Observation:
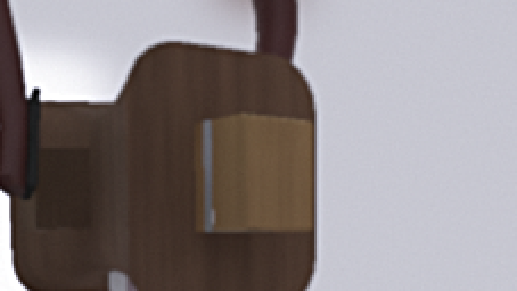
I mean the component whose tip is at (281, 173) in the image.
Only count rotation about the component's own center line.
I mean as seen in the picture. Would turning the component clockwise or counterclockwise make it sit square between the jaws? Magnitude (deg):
9 deg clockwise

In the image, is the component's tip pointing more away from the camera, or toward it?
Toward

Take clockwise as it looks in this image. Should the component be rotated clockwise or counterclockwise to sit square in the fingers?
Clockwise
